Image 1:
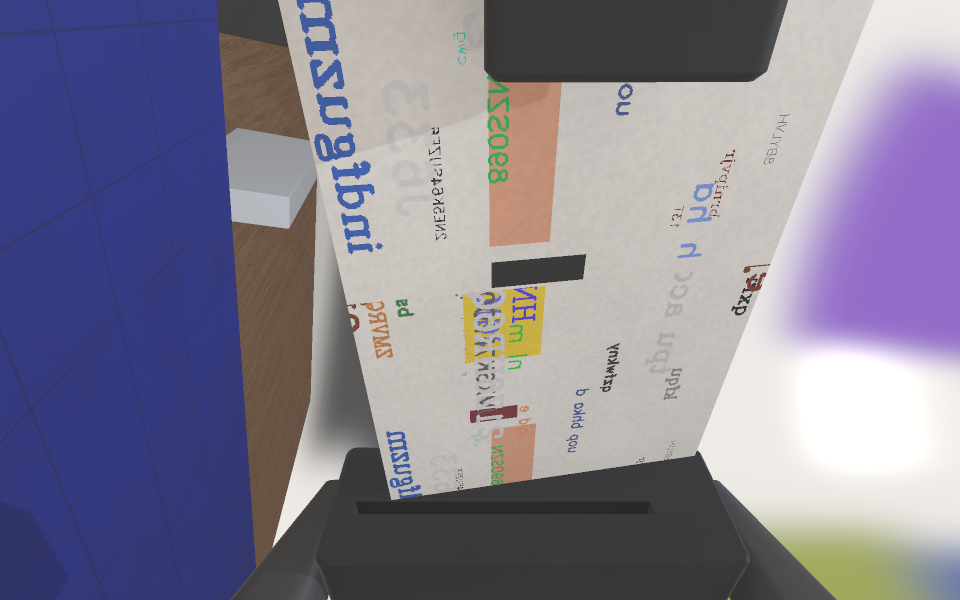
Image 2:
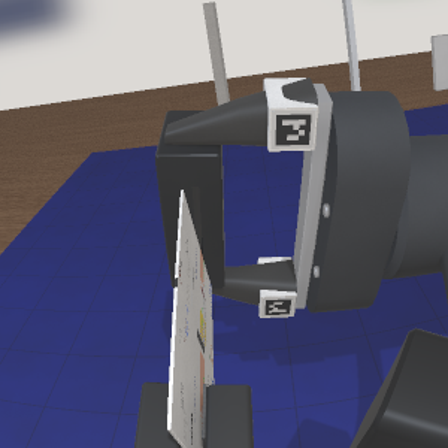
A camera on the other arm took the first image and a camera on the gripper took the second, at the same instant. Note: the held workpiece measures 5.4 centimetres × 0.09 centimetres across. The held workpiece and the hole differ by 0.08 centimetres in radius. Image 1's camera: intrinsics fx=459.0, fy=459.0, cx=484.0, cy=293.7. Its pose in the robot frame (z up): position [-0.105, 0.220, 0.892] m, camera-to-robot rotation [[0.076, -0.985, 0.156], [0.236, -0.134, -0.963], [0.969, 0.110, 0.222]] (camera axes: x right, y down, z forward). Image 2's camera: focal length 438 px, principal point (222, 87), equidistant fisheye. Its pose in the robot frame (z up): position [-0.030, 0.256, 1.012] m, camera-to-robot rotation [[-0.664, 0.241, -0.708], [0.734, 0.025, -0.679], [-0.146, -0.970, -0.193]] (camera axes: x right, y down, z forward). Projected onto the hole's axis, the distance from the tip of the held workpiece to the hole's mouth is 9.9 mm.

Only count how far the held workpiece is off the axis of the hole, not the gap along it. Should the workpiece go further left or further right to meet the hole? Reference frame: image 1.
left

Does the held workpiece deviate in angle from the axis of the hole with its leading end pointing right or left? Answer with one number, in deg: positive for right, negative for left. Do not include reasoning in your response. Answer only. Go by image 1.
1

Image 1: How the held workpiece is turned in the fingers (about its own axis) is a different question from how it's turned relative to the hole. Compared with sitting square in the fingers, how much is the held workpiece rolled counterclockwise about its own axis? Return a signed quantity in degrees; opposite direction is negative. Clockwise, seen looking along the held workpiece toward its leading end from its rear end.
10

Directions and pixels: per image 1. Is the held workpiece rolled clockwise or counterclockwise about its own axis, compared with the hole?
counterclockwise

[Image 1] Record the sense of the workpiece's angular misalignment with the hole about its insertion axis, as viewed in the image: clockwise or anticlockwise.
anticlockwise

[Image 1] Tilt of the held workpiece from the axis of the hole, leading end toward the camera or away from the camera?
away

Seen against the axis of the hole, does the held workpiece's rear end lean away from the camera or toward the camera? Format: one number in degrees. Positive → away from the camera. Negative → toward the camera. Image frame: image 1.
-2
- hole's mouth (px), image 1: (503, 507)
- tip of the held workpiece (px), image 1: (548, 475)
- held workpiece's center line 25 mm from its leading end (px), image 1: (559, 370)
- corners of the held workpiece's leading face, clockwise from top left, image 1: (399, 494), (684, 453), (687, 457), (399, 499)
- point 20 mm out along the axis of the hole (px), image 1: (506, 435)
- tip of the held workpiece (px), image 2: (197, 243)
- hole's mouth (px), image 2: (199, 240)
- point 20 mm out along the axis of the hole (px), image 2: (197, 275)
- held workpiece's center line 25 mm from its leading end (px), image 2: (197, 293)
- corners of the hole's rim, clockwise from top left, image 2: (192, 186), (198, 186), (205, 283), (199, 283)
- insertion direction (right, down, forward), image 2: [0.00, -0.40, 0.92]
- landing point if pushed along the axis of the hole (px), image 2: (198, 226)
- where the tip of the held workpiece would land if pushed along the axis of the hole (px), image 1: (544, 508)

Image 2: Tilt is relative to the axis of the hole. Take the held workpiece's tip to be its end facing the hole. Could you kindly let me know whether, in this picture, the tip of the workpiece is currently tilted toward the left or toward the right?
The tip is tilted toward the left.

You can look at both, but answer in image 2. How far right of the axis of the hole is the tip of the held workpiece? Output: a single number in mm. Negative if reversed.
-1
